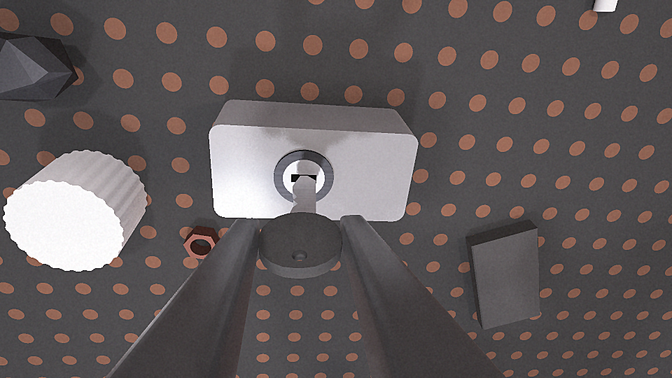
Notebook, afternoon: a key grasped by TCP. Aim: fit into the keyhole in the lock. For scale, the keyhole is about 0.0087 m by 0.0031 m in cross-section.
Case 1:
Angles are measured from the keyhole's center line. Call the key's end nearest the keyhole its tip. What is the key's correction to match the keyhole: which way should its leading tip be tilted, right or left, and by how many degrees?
Left, 3 degrees

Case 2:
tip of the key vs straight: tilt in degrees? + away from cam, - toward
-5°

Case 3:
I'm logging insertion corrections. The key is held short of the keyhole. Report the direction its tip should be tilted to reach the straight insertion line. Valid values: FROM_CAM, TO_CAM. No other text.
FROM_CAM

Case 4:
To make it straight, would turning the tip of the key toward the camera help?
No
